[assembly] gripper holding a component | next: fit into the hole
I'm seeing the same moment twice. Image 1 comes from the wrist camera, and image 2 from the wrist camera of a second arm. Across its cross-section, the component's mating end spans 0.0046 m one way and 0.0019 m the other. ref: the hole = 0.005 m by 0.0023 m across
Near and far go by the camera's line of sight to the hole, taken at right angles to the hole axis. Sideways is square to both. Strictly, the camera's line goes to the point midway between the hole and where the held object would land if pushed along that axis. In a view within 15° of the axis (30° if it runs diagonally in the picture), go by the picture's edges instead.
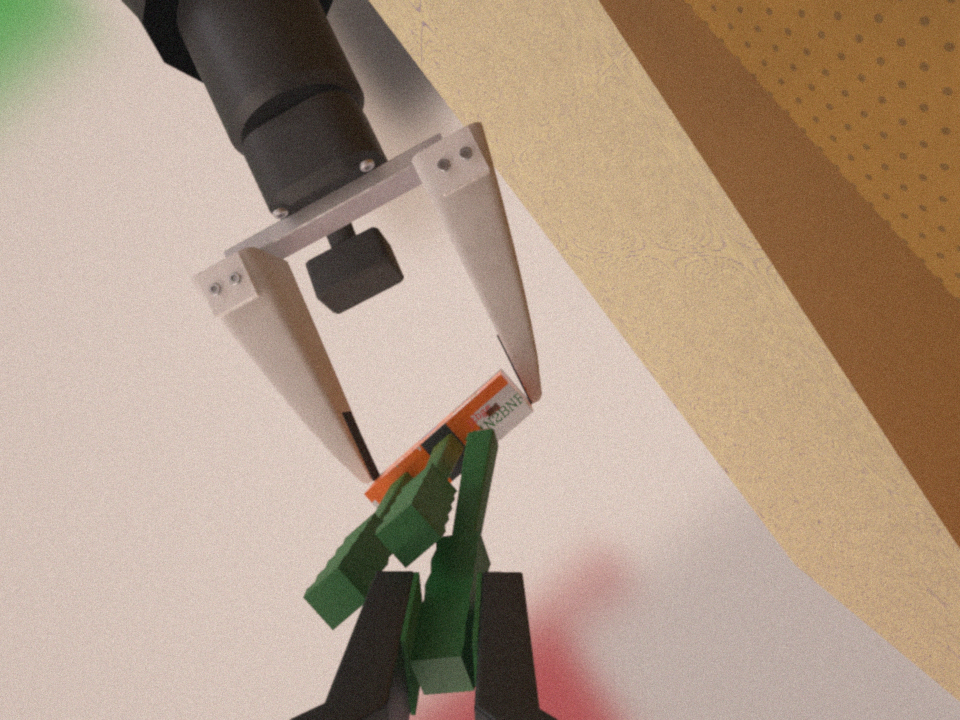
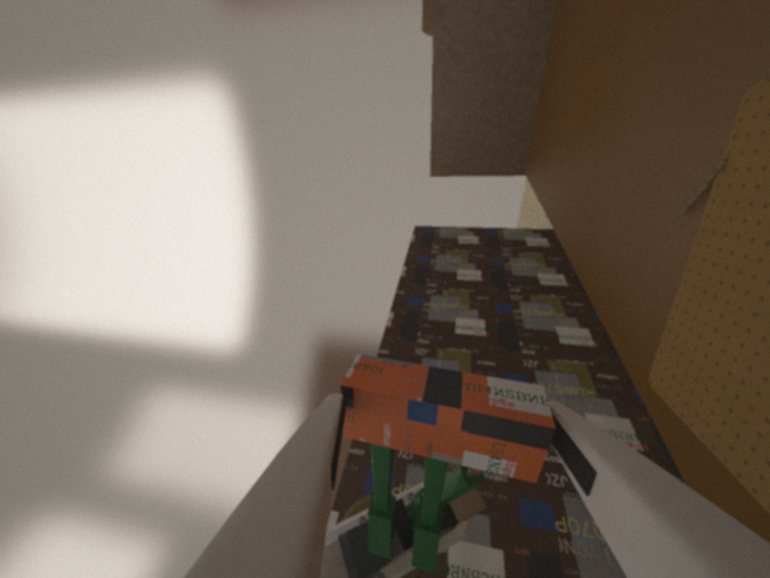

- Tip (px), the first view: [484, 431]
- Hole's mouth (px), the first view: [492, 410]
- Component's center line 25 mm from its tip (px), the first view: [475, 482]
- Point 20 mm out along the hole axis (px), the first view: [491, 420]
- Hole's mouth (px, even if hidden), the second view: [499, 454]
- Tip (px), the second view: [478, 468]
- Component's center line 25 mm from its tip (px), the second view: [451, 489]
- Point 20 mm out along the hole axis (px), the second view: [489, 492]
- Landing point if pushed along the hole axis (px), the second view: [483, 445]
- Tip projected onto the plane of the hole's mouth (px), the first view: [485, 424]
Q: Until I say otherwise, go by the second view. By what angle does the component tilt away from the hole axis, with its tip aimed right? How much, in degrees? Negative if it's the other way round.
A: 19
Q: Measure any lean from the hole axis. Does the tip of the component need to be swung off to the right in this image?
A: No.
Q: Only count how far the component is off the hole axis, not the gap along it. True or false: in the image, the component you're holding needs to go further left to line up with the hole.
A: False
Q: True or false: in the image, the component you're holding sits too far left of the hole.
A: True
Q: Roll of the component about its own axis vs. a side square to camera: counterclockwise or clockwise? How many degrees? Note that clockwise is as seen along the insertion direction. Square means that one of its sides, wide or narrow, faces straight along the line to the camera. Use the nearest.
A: 20 degrees counterclockwise
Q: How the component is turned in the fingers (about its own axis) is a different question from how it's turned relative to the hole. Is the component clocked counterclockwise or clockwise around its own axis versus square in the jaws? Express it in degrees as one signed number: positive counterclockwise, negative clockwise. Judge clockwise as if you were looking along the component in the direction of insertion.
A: 12
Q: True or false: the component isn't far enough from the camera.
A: False
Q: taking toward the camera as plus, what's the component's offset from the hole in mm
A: -0.9 mm
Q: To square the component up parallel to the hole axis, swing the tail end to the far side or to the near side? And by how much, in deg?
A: 9 degrees to the near side
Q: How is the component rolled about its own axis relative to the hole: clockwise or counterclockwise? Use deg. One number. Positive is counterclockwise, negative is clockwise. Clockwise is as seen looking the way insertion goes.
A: -28
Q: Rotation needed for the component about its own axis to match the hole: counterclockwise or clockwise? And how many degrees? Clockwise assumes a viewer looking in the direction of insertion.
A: 28 degrees counterclockwise
